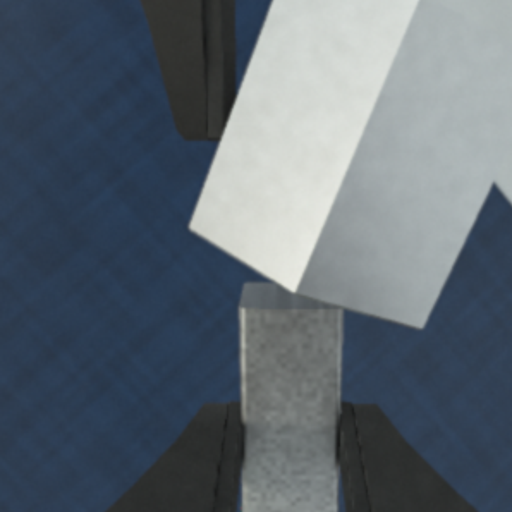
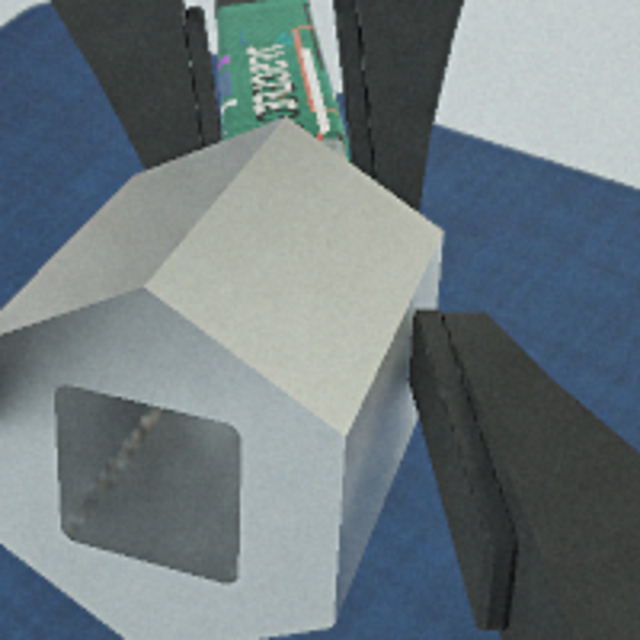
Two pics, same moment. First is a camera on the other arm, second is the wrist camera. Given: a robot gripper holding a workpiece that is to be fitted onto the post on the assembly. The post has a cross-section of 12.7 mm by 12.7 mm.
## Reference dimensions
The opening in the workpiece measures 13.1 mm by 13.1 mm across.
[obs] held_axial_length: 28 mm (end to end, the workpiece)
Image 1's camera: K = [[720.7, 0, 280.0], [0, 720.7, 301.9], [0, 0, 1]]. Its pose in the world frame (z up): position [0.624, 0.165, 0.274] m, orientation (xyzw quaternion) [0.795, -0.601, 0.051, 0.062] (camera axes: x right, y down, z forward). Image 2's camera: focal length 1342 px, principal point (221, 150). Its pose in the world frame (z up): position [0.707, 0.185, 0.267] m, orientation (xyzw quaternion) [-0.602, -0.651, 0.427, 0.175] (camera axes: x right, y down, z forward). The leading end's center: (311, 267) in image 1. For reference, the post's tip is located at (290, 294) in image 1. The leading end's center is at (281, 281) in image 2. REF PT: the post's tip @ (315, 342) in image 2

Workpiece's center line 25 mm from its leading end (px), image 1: (403, 51)
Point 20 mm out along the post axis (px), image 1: (291, 136)
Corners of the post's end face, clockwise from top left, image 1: (244, 282), (336, 282), (343, 309), (238, 308)
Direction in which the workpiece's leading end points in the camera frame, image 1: [-0.37, 0.89, 0.26]
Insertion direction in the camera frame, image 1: [0.00, 0.96, 0.27]
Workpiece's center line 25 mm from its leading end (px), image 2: (165, 457)
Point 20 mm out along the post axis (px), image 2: (337, 475)
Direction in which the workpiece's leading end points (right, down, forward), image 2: [0.35, -0.39, 0.85]
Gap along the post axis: 5.9 mm
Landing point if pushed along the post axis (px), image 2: (277, 249)
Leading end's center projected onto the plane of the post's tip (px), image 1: (311, 317)
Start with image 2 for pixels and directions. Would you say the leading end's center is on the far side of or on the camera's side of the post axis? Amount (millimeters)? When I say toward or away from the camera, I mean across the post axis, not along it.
Camera's side, 9.8 mm
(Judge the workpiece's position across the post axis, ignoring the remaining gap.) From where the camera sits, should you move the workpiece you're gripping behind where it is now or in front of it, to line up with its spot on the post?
Behind
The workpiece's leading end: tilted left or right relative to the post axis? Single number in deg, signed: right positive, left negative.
22
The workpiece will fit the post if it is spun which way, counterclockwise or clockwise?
counterclockwise
